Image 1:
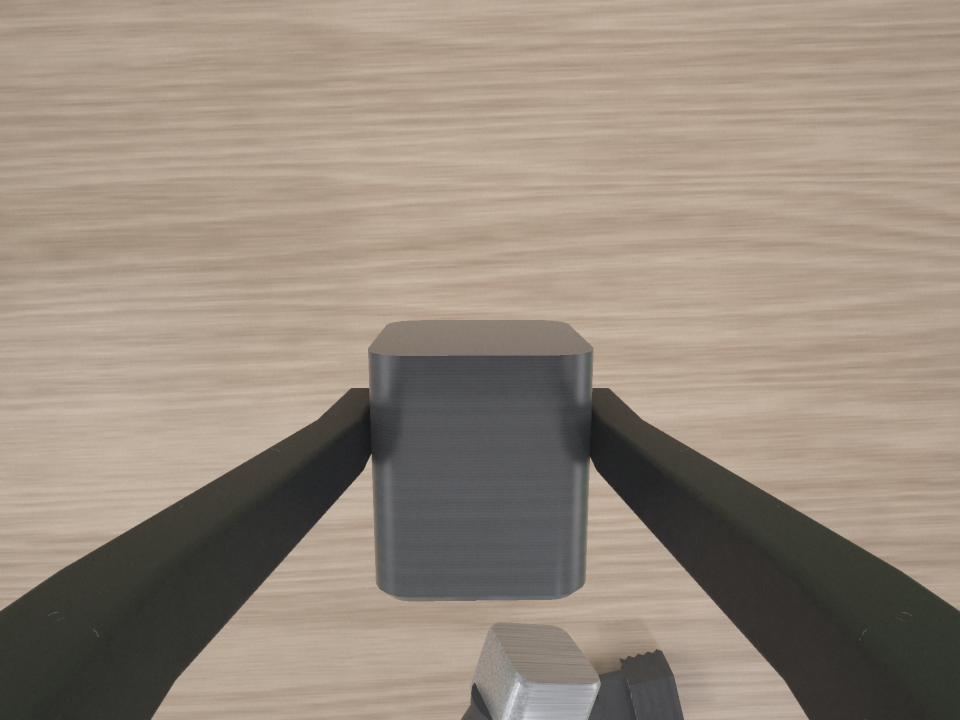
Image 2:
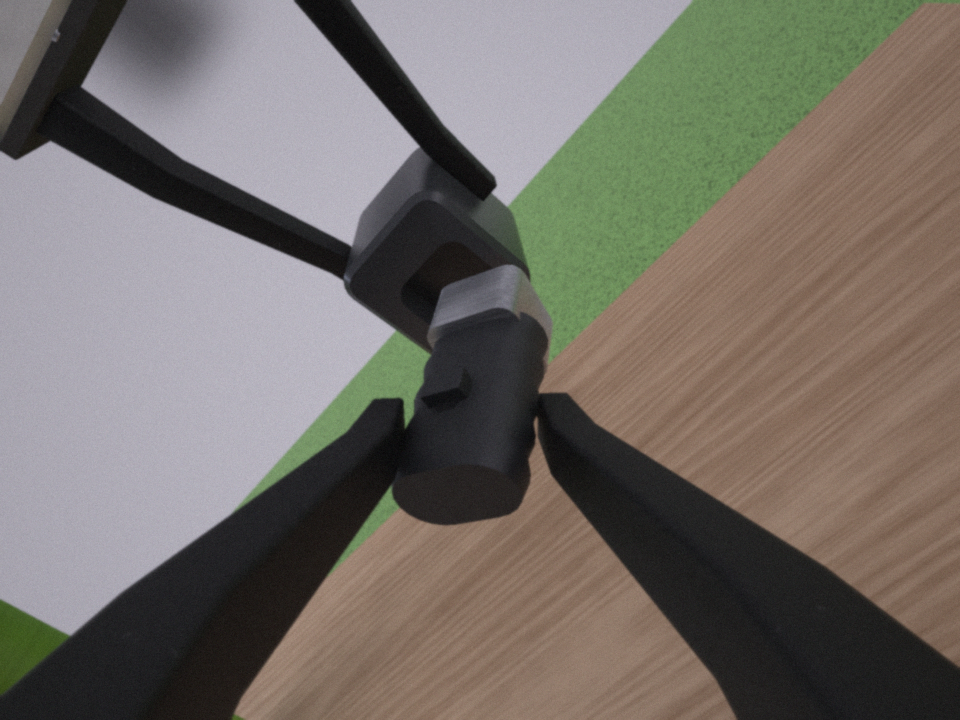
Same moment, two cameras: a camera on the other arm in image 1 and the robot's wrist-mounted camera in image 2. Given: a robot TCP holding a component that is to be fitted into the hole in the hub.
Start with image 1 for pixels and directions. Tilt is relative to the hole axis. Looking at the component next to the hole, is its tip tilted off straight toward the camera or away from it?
Its tip is tilted off away from the camera.
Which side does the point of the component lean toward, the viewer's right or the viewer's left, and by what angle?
The viewer's right, 17°
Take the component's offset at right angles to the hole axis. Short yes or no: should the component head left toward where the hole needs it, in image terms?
Yes
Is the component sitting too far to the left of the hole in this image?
No
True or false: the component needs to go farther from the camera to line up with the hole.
False
